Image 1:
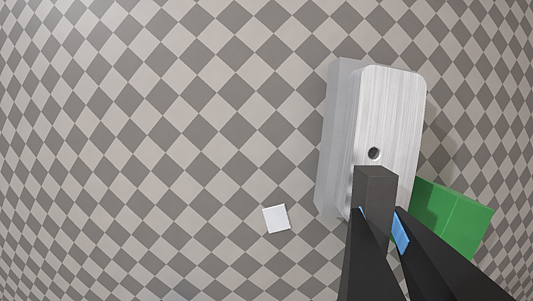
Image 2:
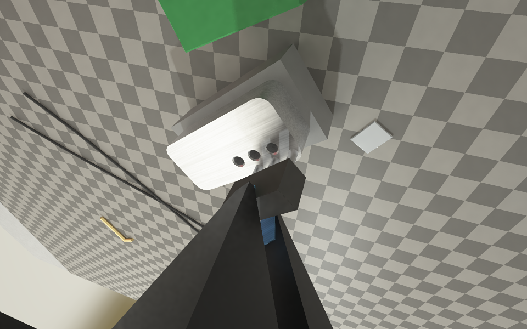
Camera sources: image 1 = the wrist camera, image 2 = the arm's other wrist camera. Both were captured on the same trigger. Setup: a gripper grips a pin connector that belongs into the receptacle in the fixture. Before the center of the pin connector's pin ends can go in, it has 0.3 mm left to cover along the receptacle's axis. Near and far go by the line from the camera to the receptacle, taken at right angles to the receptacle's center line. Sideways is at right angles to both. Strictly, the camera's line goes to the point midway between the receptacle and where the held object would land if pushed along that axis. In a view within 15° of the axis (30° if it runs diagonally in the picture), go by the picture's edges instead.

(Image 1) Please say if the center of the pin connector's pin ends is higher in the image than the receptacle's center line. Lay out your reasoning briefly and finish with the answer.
Leading end at (354, 194), receptacle at (370, 176)
Gap along the axis ≈ 0.3 mm
Pushed straight in, it lands at (354, 194)
Its miss has a component of 17.0 px toward the bottom of the picture
Scale that way ≈ 1.88 px/mm
Offset = 17.0 / 1.88 = 9.0 mm
Answer: No
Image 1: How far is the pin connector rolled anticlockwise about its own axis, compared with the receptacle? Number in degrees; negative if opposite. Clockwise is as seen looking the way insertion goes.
5
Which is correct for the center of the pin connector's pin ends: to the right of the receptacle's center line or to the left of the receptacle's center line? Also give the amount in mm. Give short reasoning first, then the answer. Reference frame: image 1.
Leading end at (354, 194), receptacle at (370, 176)
Gap along the axis ≈ 0.3 mm
Pushed straight in, it lands at (354, 194)
Its miss has a component of 14.5 px to the left
Scale that way ≈ 1.8 px/mm
Offset = 14.5 / 1.8 = 8.1 mm
Answer: 8.1 mm left
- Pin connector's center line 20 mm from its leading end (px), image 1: (367, 208)
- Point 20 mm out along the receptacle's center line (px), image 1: (387, 188)
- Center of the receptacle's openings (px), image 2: (254, 155)
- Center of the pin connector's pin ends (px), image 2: (275, 160)
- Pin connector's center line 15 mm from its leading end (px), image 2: (267, 180)
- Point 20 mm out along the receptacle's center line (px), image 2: (240, 180)
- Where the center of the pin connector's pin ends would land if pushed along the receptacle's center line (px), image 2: (275, 160)
